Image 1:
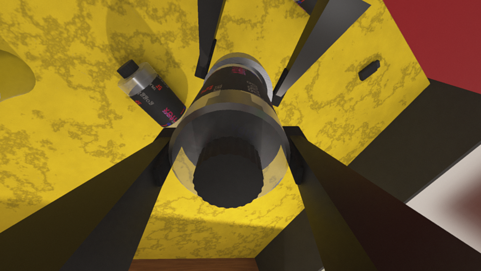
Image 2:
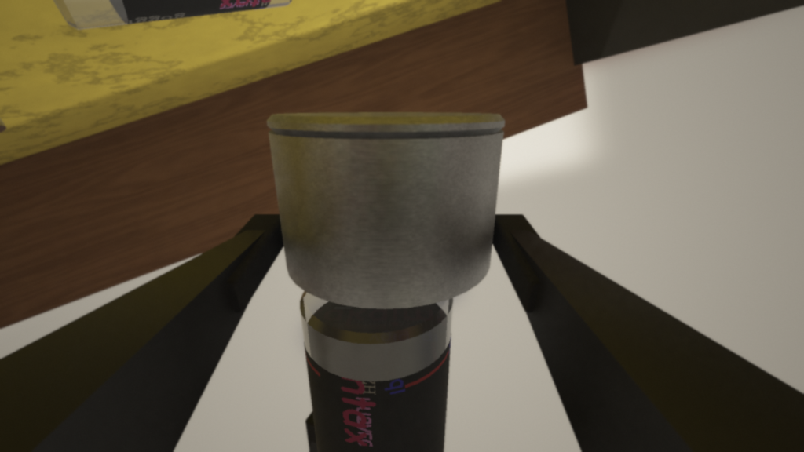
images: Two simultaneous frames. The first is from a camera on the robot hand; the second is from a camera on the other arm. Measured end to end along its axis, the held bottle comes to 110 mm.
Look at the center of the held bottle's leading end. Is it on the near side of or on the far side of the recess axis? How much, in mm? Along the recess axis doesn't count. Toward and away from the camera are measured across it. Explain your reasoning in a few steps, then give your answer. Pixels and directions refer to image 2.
Image 2: leading end at (377, 288), recess at (389, 252)
Image 1: leading end at (233, 94), recess at (237, 94)
Let g be the gap along the axis, d the offset away from image 2's camera, and s the offset to the right in image 2
s ≈ -4.3 mm
In image 2 it looks 11.9 mm out along the axis: 0.91 g - 0.42 d - 0.01 s = 11.9
In image 1 it looks 0.0 mm out along the axis: 0.28 g + 0.88 d + 0.39 s = 0.0
Solving: g = 12.1 mm, d = -2.0 mm
Answer: 2.0 mm to the near side
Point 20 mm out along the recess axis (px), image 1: (237, 101)
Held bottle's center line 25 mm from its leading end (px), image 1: (233, 104)
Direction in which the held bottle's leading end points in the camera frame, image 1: [-0.01, -0.47, 0.88]
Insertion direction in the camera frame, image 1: [-0.01, -0.47, 0.88]
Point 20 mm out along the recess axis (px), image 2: (390, 304)
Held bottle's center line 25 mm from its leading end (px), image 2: (379, 348)
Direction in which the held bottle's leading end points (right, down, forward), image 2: [0.00, -0.94, -0.34]
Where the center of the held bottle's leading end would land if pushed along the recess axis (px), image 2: (376, 255)
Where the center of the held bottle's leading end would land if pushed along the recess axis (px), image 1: (234, 90)
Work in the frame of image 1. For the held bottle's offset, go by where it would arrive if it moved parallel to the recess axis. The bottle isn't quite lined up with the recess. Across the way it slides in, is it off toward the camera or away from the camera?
toward
